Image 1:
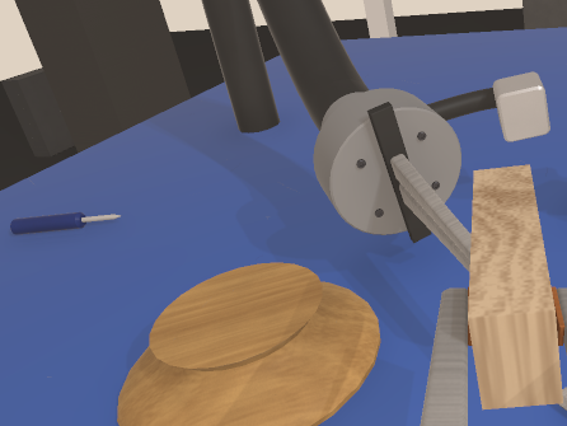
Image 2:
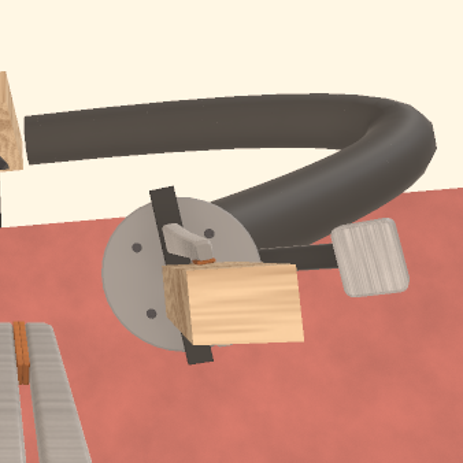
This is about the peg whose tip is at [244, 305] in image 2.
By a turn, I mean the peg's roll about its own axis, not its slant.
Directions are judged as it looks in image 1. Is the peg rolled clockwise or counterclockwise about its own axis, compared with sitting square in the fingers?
Counterclockwise
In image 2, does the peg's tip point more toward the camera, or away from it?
Toward
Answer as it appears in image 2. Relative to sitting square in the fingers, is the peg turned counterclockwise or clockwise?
Clockwise
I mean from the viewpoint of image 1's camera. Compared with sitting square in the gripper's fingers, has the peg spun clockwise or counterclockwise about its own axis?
Counterclockwise
